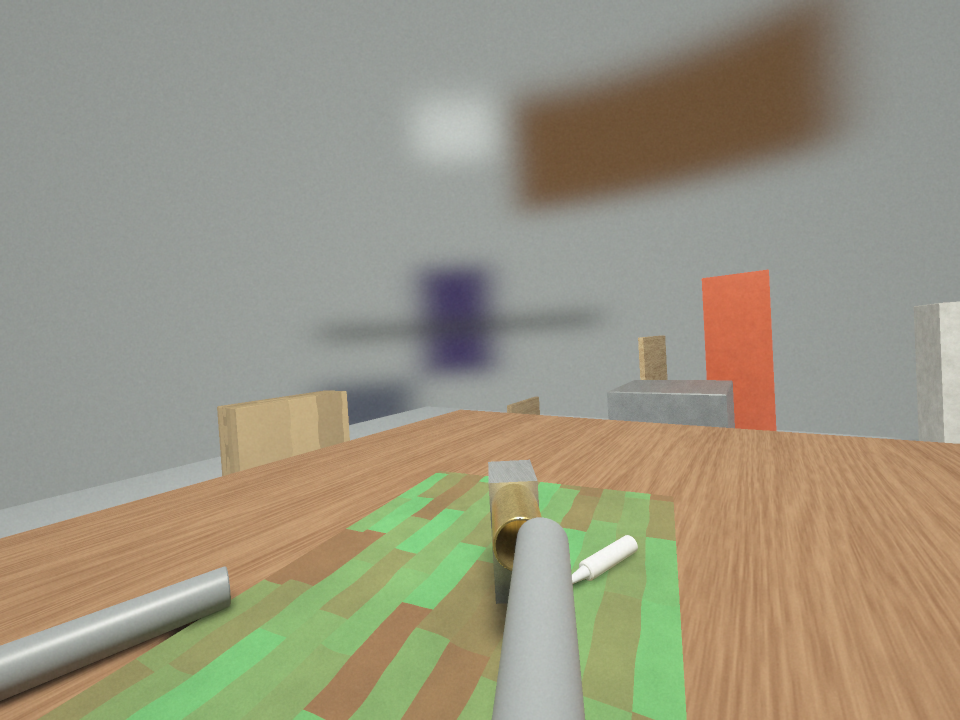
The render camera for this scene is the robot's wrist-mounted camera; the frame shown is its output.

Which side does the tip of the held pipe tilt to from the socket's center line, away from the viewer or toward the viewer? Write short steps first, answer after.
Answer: If it were straight, the held pipe would be seen about 29° from end-on
It's seen about 32° from end-on
Its rear end leans 32 - 29 = 3° away from the viewer, so its tip points toward the viewer
Answer: toward
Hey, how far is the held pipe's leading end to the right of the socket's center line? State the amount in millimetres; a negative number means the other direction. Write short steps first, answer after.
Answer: Tip at (542, 541), socket at (521, 545)
Gap along the axis ≈ 7.0 mm
Pushed straight in, it lands at (540, 534)
Its miss has a component of 21.3 px to the right
Scale that way ≈ 2.0 px/mm
Offset = 21.3 / 2.0 = 10.6 mm
Answer: 10.6
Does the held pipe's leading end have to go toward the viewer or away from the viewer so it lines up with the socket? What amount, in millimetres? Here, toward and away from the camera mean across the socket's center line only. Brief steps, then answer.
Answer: Tip at (542, 541), socket at (521, 545)
Gap along the axis ≈ 7.0 mm
Pushed straight in, it lands at (540, 534)
Its miss has a component of 6.7 px toward the viewer
Scale that way ≈ 1.98 px/mm
Offset = 6.7 / 1.98 = 3.4 mm
Answer: away, 3.4 mm
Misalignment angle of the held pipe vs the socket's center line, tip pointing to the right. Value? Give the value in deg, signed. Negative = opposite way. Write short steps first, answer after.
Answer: Tip at (542, 541)
50 mm back along its center line: (540, 624)
If it were straight, that would be at (563, 617)
The difference has a component of 24.0 px to the left
At about 2.86 px/mm, that's 24.0 / 2.86 = 8.4 mm
Its rear end leans asin(8.4 / 50) = 10° that way, so its tip points to the right
Answer: 10
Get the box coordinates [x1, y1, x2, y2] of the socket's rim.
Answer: [495, 520, 546, 570]
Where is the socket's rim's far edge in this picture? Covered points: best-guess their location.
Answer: (526, 570)
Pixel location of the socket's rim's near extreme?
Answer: (515, 520)
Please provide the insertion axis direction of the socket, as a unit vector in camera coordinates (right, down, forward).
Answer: [0.02, -0.02, 1.00]
